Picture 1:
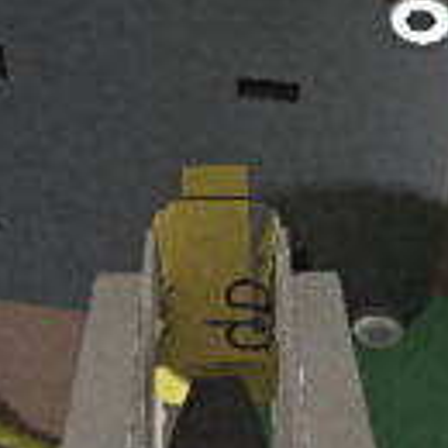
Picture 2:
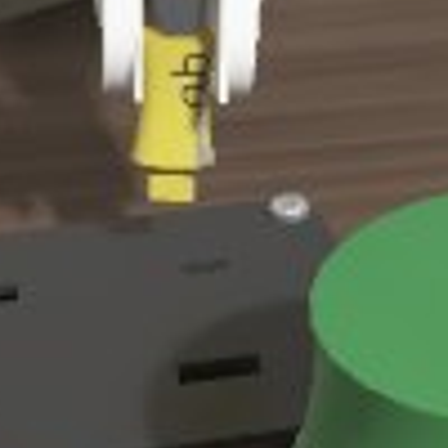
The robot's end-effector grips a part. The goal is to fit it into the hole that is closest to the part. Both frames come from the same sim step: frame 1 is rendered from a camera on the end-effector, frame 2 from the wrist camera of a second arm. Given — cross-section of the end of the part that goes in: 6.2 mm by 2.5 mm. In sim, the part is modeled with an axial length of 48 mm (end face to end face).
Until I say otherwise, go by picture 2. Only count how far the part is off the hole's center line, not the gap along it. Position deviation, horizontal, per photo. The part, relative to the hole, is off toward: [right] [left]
Left

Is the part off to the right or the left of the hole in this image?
The left

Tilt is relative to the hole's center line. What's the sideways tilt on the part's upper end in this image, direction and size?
Right, 10°
